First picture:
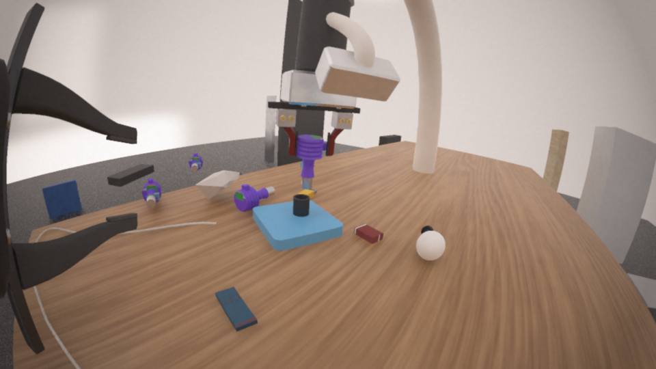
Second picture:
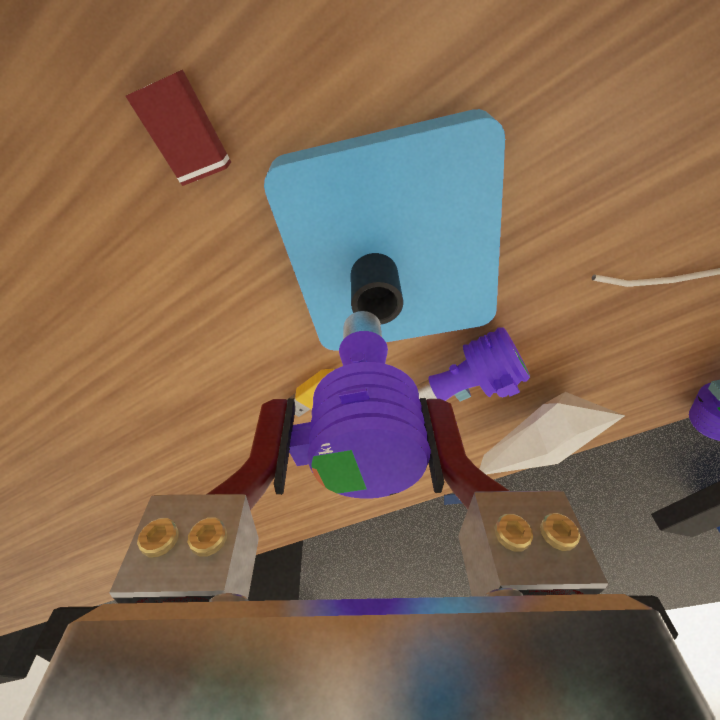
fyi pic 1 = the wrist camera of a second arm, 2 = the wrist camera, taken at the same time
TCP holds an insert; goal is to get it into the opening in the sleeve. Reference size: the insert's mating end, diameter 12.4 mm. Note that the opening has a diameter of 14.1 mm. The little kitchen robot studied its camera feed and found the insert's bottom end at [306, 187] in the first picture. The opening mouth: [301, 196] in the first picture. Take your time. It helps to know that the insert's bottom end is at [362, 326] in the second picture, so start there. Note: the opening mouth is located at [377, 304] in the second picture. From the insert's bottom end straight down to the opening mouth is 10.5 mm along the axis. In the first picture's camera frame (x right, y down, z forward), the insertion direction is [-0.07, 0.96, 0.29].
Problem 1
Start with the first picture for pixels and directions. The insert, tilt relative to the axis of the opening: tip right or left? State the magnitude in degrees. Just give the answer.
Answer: 1.4 degrees left

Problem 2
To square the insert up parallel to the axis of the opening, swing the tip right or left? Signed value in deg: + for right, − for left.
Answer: 1.4
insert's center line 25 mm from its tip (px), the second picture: [364, 375]
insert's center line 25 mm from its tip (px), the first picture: [308, 165]
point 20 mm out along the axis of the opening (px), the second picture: [381, 342]
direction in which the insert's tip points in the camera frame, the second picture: [-0.03, -0.63, 0.77]
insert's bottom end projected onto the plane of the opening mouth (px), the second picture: [361, 307]

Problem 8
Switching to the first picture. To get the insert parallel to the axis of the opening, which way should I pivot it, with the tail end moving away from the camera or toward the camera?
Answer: away

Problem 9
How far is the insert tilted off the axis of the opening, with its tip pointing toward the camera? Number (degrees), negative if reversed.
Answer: -4.4
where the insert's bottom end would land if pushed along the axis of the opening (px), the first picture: [306, 196]

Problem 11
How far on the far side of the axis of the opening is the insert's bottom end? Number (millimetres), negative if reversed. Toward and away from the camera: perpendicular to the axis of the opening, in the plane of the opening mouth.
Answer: 2.6

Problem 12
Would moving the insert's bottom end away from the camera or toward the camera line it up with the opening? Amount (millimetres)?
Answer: 2.6 mm toward
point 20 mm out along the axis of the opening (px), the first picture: [302, 179]
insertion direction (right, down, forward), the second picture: [-0.03, -0.69, 0.72]
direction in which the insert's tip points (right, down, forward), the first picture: [-0.10, 0.93, 0.35]

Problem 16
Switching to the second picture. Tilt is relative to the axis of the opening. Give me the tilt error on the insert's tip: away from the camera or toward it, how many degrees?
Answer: Away from the camera, 4.6°

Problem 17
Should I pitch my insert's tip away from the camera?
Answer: No.
